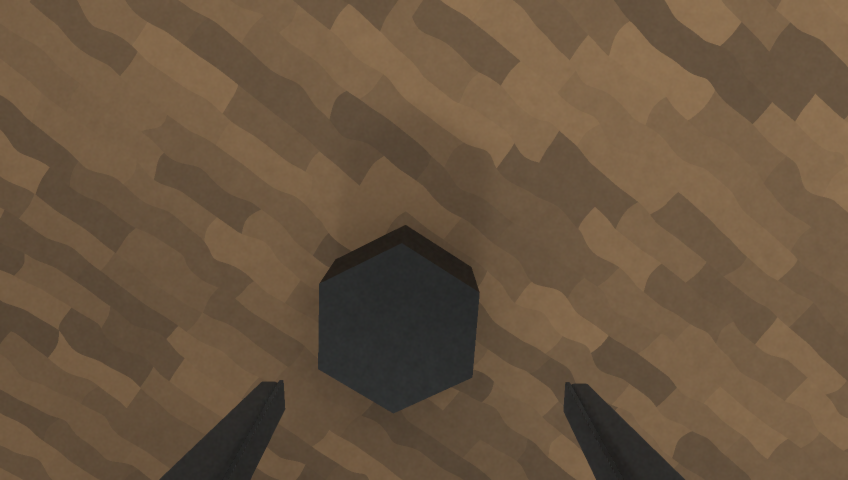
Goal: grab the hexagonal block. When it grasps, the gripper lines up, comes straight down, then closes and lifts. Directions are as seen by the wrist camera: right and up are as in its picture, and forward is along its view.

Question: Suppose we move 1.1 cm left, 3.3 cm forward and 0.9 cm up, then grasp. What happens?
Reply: The fingers miss it, and close on air.
